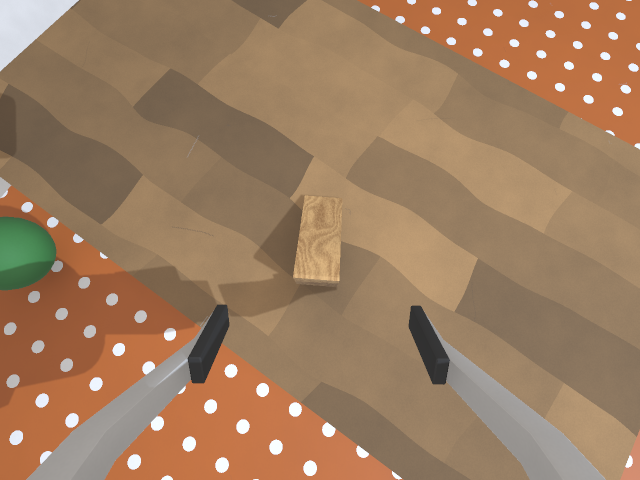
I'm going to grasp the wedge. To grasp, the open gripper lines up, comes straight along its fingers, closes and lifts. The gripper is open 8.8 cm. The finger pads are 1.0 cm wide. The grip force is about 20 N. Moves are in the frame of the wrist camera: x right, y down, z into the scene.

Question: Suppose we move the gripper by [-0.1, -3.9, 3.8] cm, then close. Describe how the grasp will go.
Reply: It's held firmly, and lifts cleanly.

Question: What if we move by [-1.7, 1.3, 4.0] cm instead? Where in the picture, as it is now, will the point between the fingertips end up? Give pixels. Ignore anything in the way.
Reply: [291, 321]

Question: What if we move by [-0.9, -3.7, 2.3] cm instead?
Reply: [303, 239]
